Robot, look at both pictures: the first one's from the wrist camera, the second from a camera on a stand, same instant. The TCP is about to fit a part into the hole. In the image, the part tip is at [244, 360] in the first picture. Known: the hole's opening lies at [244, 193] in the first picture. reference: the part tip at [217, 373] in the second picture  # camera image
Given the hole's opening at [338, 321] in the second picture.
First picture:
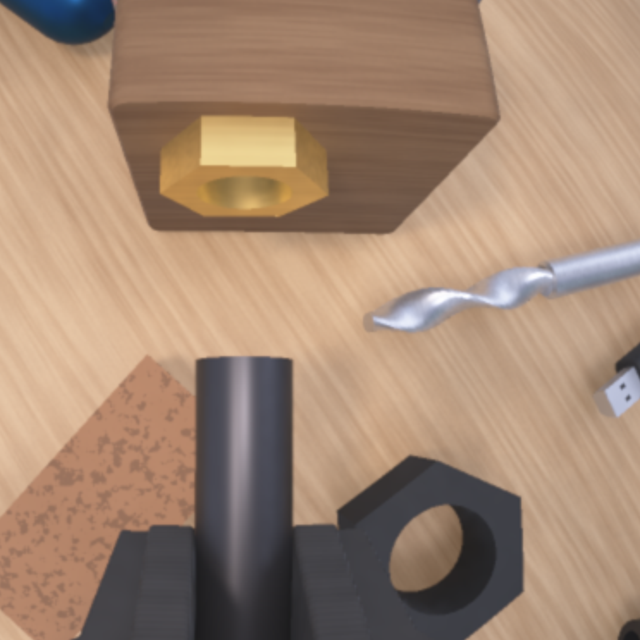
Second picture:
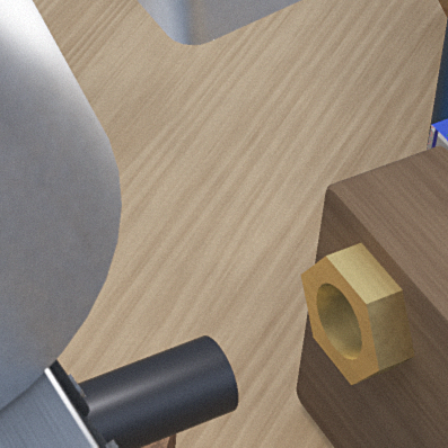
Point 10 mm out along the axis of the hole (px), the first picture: [245, 253]
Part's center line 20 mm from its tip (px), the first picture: [244, 488]
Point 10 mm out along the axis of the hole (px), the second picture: [294, 338]
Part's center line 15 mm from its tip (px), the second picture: [147, 400]
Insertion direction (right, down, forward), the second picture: [0.91, -0.30, 0.29]
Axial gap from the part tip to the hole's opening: 26.7 mm
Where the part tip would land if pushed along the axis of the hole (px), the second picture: [337, 327]
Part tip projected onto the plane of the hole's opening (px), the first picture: [243, 197]

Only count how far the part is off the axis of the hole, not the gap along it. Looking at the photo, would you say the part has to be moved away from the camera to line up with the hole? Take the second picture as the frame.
No

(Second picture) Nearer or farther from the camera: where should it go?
nearer

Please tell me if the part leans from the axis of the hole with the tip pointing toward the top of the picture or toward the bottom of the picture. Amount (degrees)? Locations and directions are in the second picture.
0°

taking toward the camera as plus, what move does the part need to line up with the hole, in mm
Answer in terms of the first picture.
+1.7 mm

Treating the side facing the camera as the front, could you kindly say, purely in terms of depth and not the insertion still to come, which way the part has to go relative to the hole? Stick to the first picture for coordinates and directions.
Toward the front

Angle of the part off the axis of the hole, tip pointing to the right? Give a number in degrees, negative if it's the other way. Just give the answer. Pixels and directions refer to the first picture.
0

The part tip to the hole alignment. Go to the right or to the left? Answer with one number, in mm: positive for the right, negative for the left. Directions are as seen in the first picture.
0.1
